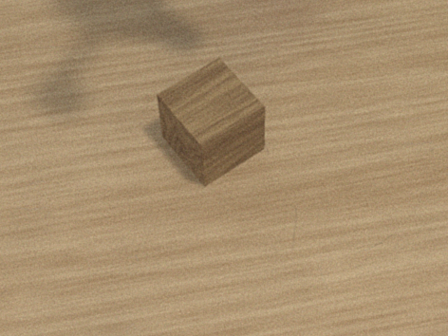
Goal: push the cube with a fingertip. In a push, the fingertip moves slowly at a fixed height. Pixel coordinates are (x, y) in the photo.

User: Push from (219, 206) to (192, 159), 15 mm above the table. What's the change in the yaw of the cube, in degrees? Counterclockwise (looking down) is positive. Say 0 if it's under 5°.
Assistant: -32
